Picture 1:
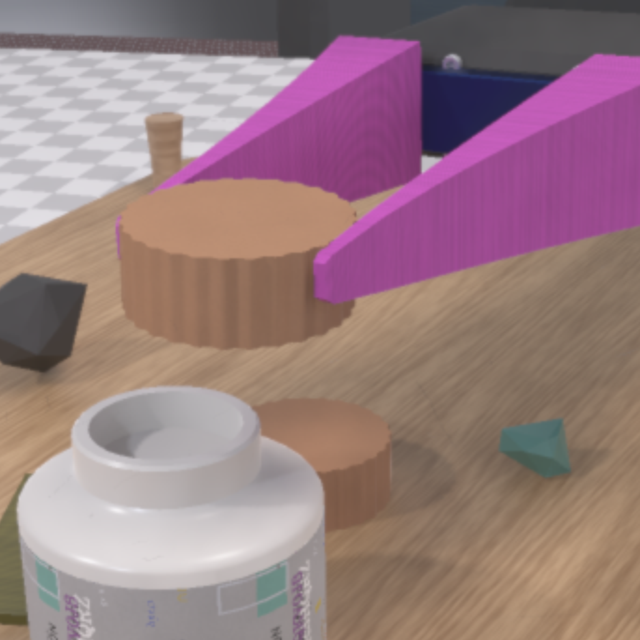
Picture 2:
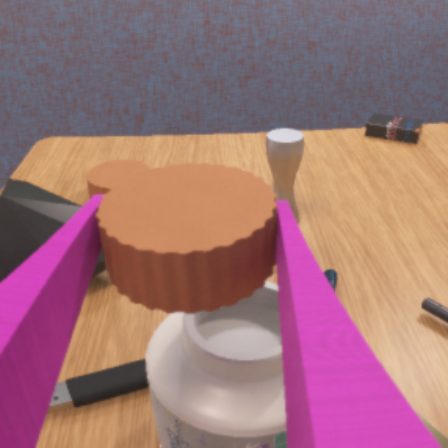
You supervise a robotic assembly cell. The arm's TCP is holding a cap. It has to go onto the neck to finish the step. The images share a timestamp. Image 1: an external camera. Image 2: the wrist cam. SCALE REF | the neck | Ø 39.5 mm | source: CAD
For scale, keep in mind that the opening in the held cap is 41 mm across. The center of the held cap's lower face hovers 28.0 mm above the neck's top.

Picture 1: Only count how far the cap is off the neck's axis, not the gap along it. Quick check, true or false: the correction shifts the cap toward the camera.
False
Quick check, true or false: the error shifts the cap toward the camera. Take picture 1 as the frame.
True
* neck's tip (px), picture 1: [165, 424]
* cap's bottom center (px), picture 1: [237, 301]
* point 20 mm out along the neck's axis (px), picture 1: [160, 335]
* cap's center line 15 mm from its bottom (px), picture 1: [237, 230]
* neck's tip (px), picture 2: [246, 316]
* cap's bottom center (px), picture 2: [191, 257]
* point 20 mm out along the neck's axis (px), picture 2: [246, 266]
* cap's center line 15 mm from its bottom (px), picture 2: [186, 211]
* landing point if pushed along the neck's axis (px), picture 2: [196, 331]
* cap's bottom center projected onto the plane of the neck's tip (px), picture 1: [242, 429]
